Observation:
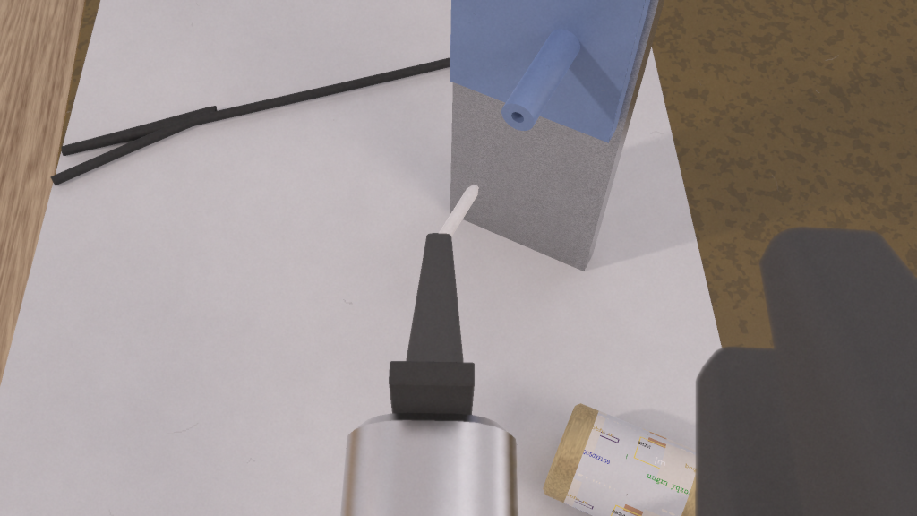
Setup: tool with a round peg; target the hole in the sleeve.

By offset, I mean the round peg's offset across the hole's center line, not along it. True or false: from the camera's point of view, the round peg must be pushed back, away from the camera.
False
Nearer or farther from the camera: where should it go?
nearer
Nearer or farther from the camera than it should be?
farther
